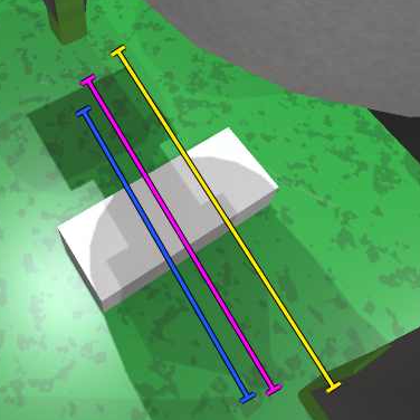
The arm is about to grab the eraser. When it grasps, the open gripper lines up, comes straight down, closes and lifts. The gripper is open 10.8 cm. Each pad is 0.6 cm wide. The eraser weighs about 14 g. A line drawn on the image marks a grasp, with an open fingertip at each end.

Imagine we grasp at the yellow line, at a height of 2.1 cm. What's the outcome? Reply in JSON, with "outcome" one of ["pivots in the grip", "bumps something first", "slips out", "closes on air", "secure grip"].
{"outcome": "closes on air"}
